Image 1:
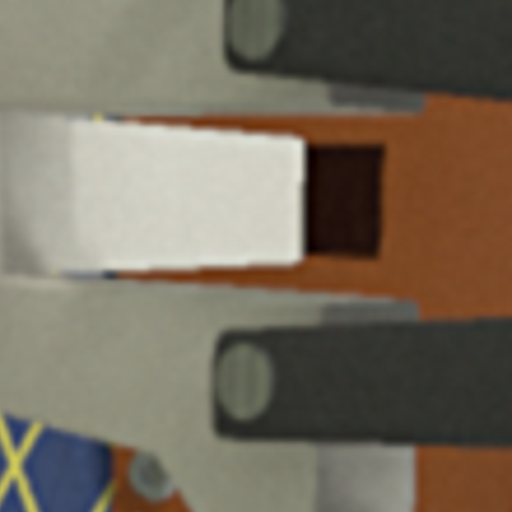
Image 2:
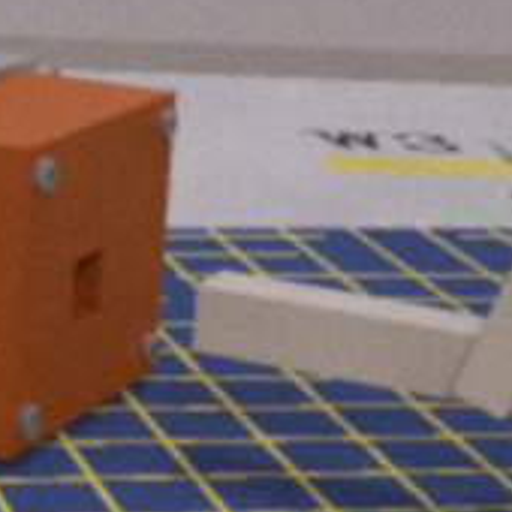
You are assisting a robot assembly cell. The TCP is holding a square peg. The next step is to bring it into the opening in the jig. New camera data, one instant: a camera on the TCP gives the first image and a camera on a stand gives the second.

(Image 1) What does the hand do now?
It's lined up and straight, so push it straight in.

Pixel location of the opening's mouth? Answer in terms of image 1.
(325, 201)

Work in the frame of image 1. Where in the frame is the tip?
(244, 198)

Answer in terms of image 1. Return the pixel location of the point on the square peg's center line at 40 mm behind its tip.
(56, 194)

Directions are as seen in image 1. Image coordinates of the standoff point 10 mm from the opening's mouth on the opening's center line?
(291, 200)

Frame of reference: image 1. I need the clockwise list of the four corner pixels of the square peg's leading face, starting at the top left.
(190, 137), (302, 139), (299, 261), (186, 256)

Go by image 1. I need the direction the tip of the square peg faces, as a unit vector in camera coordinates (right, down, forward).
[0.48, 0.01, 0.88]

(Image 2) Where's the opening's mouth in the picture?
(87, 288)

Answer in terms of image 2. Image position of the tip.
(207, 310)

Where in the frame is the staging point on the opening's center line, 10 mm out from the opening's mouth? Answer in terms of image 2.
(138, 298)

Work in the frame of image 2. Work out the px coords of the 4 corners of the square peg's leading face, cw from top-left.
(197, 284), (222, 270), (216, 334), (192, 350)

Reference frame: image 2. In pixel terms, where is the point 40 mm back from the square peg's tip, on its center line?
(426, 350)

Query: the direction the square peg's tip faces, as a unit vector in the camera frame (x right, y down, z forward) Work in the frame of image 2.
[-0.90, -0.17, 0.40]

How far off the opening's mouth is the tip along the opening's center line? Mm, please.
23 mm

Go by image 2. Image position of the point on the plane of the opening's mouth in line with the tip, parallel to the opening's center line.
(87, 288)

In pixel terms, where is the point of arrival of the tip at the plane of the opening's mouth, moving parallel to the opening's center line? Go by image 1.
(326, 201)
